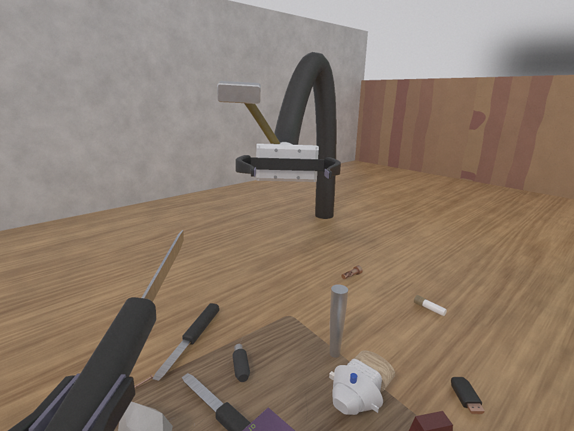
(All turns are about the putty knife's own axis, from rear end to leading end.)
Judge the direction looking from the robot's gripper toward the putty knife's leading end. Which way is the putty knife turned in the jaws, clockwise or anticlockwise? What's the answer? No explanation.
Clockwise

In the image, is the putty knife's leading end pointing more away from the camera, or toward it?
Away

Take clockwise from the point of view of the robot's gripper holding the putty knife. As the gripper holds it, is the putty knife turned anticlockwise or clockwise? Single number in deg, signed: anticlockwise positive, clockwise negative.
-8
